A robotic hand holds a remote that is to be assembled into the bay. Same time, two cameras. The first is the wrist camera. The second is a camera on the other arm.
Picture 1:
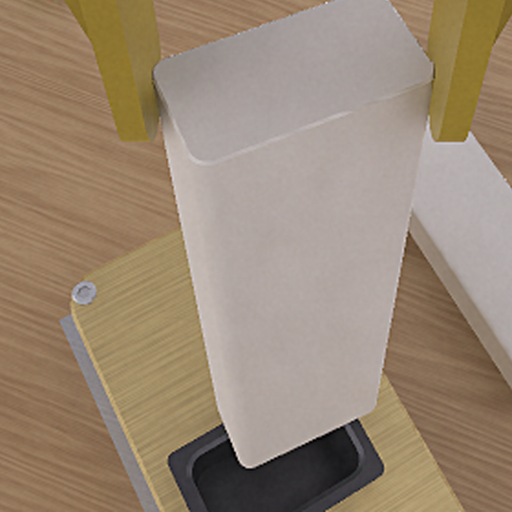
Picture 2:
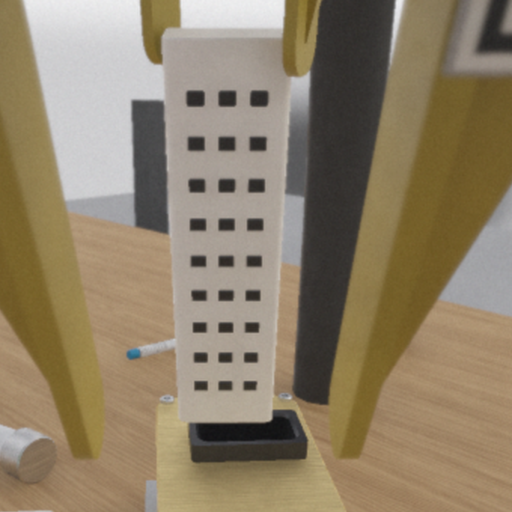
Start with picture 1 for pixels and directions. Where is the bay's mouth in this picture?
(276,464)
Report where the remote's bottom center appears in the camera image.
(296,403)
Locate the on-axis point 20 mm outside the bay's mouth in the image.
(279,455)
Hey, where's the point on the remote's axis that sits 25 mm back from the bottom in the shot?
(296,363)
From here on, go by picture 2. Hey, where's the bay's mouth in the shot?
(246,426)
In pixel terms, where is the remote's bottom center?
(225,407)
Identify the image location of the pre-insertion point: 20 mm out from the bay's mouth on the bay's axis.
(247,381)
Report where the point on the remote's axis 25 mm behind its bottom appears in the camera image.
(225,352)
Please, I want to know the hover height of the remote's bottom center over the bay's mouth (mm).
13 mm
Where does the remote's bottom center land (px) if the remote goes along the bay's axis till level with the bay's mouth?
(224,437)
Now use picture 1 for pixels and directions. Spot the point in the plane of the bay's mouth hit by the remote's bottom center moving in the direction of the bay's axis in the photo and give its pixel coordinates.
(293,411)
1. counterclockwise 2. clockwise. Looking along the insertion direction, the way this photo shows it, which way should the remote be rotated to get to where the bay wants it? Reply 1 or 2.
1
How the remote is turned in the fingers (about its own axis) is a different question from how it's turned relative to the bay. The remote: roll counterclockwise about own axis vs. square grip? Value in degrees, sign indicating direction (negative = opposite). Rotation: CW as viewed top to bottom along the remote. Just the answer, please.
25
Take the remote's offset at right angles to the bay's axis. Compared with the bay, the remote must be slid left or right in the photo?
Left
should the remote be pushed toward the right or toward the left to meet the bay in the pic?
toward the left
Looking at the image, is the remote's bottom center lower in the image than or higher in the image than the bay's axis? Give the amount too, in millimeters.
Higher, 12 mm
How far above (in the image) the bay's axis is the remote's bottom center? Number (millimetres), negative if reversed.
12
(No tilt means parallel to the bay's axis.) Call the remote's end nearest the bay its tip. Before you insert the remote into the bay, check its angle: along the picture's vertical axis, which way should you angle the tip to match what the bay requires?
Up
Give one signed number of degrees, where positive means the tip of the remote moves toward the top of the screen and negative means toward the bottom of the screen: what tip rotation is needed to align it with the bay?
10
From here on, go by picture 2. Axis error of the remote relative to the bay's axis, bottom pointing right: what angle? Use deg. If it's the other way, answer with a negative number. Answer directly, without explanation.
1
